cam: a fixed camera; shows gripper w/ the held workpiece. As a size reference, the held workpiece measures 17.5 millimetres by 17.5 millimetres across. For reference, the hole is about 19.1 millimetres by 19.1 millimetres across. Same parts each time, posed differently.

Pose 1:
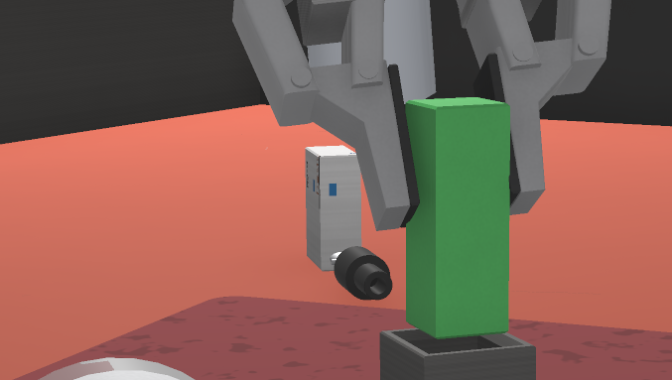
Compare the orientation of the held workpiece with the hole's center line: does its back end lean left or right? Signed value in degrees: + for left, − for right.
0
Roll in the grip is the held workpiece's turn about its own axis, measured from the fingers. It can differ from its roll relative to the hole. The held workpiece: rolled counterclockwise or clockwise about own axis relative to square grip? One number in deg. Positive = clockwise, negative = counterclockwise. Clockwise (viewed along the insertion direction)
-12
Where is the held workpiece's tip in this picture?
[456, 328]
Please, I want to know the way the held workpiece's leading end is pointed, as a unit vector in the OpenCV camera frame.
[0.02, 0.98, 0.17]

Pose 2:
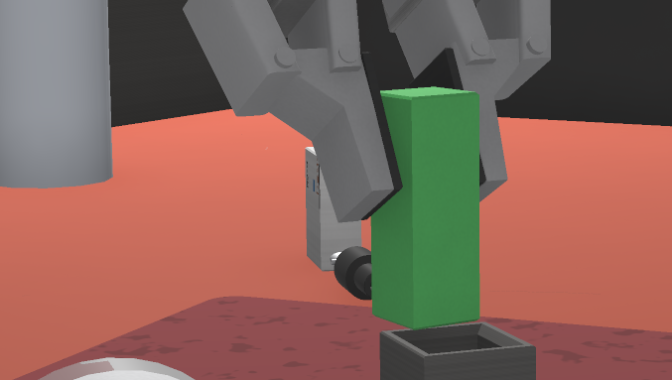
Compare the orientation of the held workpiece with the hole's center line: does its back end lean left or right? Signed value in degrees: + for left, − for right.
0
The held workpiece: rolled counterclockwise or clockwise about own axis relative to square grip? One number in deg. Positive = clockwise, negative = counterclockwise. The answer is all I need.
-5
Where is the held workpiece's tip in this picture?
[425, 318]
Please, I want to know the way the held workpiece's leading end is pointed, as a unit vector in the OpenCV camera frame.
[0.03, 0.98, 0.18]

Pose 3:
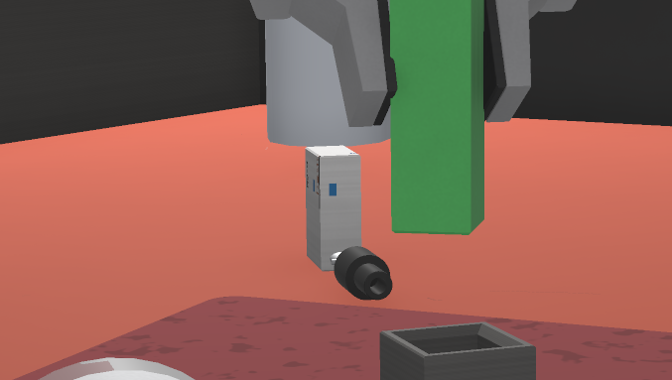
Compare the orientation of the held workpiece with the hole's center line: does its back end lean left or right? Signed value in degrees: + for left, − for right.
0
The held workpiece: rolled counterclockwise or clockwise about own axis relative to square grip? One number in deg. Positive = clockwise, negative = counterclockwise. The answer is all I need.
24
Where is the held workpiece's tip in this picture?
[438, 227]
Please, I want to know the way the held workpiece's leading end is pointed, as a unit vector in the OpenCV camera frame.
[0.02, 0.98, 0.17]

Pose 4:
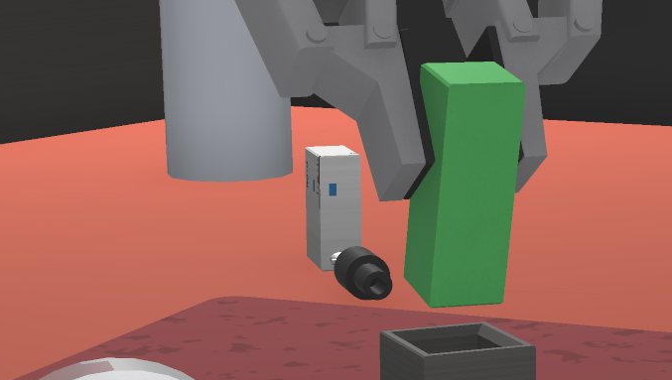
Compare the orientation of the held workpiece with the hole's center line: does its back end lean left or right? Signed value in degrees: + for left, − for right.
-5
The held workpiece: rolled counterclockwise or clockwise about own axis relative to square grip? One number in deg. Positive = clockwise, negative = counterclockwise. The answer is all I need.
-1
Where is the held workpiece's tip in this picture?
[452, 291]
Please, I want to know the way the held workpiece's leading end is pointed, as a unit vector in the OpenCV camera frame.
[-0.05, 0.93, 0.36]
